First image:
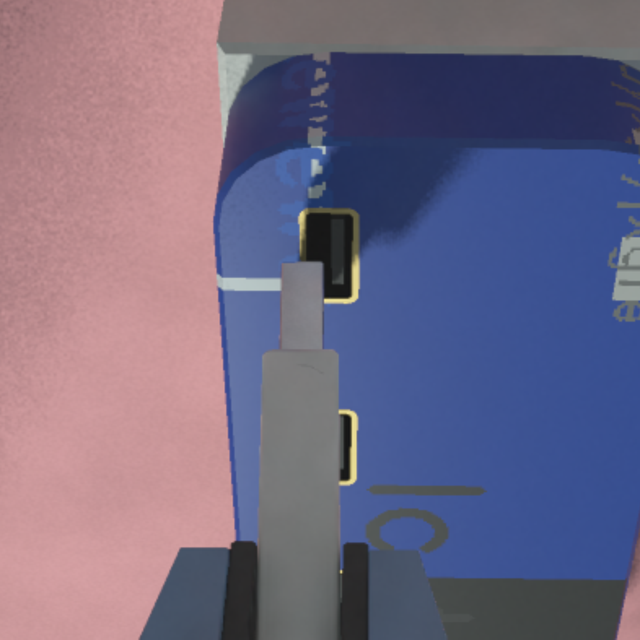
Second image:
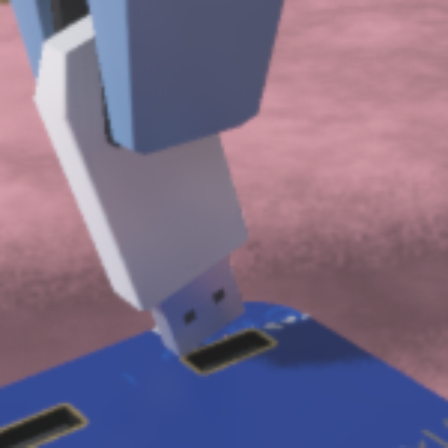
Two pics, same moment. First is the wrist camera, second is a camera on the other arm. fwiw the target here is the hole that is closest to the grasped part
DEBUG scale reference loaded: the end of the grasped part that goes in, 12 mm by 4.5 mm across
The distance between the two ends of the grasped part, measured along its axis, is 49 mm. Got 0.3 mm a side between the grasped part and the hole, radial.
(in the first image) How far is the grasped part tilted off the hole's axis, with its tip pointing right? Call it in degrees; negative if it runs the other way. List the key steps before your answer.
Tip at (303, 288)
30 mm back along its center line: (301, 555)
If it were straight, that would be at (289, 508)
The difference has a component of 13.7 px right
At about 10.5 px/mm, that's 13.7 / 10.5 = 1.3 mm
Its tail end leans asin(1.3 / 30) = 2° that way, so its tip points left
Answer: -2
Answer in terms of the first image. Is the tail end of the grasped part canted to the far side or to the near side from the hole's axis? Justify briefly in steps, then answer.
If it were straight, the grasped part would be seen about 43° from end-on
It's seen about 60° from end-on
Its tail end leans 60 - 43 = 17° to the far side, so its tip points to the near side
Answer: Far side
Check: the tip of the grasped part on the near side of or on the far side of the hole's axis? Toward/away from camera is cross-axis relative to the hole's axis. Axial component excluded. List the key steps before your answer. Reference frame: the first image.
The first image: tip at (303, 288), hole at (329, 256)
The second image: tip at (205, 328), hole at (228, 350)
Let g be the gap along the axis, d the offset away from the first image's camera, and s the offset to the right in the first image
s ≈ -2.7 mm
In the first image it looks 3.6 mm out along the axis: 0.66 g + 0.75 d + 0.01 s = 3.6
In the second image it looks 3.2 mm out along the axis: 0.85 g - 0.29 d - 0.44 s = 3.2
Solving: g = 3.1 mm, d = 2.1 mm
Answer: Far side
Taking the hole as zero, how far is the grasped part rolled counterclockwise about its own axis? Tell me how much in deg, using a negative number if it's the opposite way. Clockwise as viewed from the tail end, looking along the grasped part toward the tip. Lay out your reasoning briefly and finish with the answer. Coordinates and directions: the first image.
Across its tip, its midline runs from (282, 289) to (323, 288)
Matched to the hole, that would run from (282, 289) to (323, 288)
So it's rolled about 0°
Answer: 0
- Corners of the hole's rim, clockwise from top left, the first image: (305, 212), (353, 213), (352, 298), (306, 298)
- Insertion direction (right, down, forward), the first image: [0.00, -0.61, 0.80]
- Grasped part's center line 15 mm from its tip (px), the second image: (177, 249)
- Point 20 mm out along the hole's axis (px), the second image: (225, 224)
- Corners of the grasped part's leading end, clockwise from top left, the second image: (163, 345), (227, 299), (246, 312), (181, 359)
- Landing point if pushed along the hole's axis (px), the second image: (206, 347)
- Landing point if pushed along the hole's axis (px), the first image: (304, 269)
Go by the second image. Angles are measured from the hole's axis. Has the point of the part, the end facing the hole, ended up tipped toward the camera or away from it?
Away from it
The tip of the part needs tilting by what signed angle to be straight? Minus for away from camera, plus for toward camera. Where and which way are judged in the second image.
+12°
